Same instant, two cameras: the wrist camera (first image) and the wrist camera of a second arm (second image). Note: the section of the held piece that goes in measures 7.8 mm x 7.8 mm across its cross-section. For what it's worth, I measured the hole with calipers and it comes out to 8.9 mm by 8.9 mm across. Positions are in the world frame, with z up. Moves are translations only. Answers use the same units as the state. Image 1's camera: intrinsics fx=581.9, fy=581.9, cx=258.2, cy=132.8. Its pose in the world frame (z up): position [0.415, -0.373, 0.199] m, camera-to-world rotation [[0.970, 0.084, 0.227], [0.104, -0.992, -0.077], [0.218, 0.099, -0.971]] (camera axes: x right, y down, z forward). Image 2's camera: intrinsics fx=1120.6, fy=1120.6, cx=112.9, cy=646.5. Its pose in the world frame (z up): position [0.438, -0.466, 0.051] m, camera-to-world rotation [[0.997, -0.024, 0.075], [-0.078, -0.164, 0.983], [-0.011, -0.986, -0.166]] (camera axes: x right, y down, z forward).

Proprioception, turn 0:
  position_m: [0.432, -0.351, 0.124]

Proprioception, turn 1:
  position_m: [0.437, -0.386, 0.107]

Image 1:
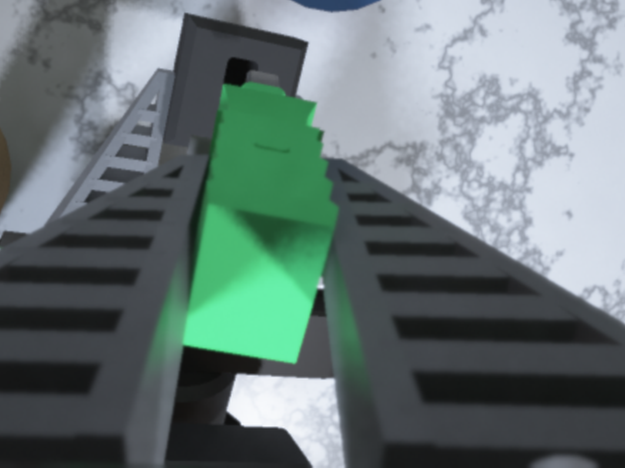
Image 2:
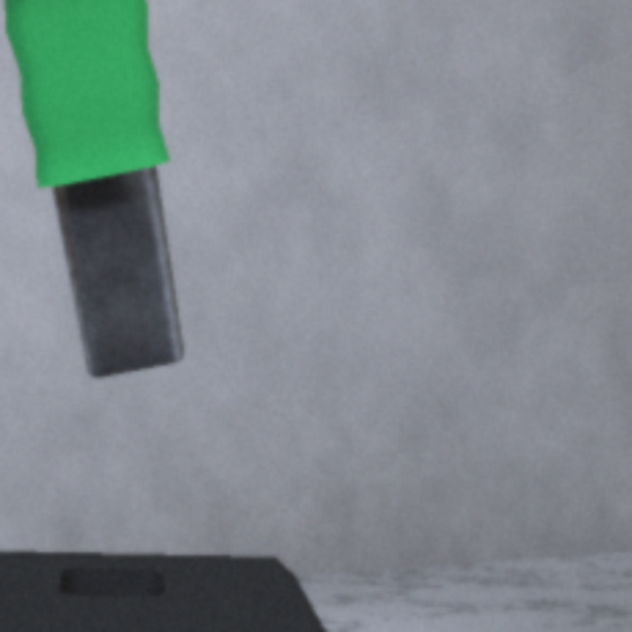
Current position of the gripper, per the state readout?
[0.437, -0.386, 0.107]

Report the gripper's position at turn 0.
[0.432, -0.351, 0.124]

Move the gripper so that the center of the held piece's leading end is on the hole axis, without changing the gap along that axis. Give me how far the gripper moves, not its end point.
[-0.001, 0.000, 0.000]
